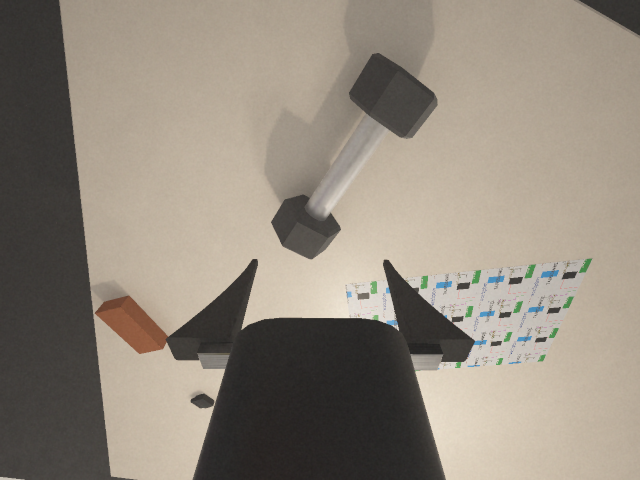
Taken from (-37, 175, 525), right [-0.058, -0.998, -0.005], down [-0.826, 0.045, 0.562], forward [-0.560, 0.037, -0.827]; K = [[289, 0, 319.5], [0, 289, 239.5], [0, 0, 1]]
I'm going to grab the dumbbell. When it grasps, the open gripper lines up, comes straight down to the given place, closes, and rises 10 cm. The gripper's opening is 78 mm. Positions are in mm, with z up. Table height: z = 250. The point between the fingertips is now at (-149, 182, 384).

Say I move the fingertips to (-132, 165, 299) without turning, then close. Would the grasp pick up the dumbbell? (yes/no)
no
